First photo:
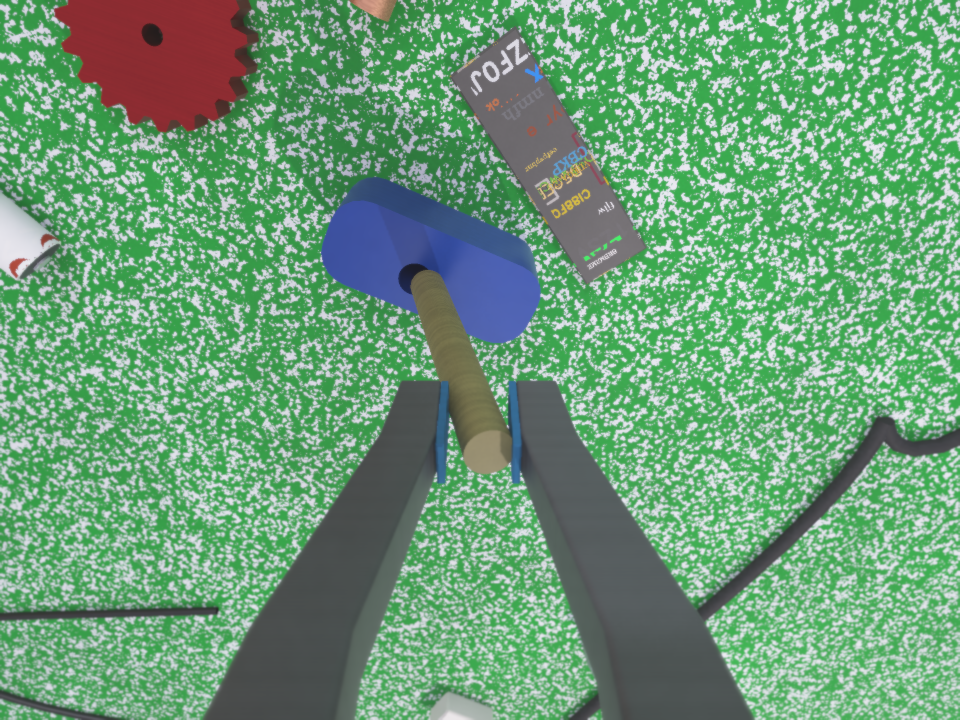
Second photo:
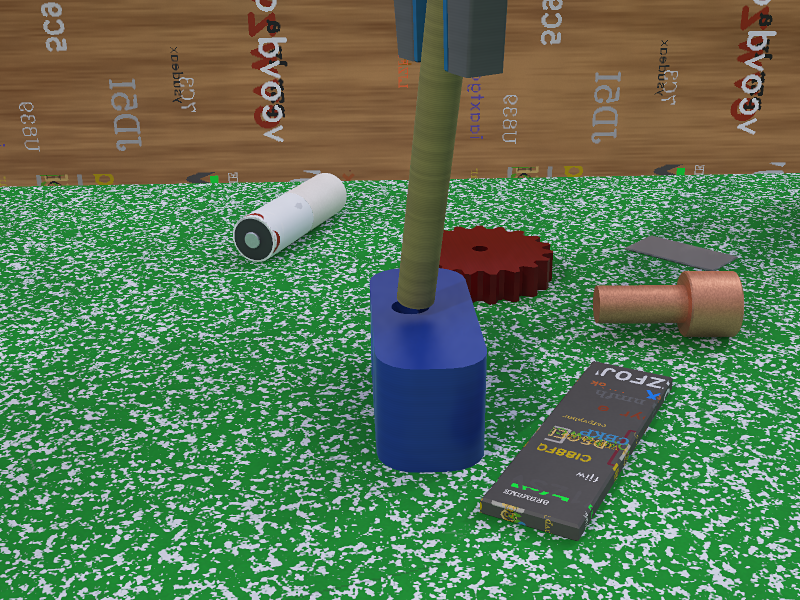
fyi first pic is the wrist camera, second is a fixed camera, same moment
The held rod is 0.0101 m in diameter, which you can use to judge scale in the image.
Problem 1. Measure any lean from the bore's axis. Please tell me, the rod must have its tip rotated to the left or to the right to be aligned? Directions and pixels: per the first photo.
To the right.
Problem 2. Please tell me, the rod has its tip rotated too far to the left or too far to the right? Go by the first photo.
Too far to the left.
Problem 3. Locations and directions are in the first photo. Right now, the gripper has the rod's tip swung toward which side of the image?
Left
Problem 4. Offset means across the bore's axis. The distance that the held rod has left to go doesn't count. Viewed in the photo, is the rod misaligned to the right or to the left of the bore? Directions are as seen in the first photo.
Right
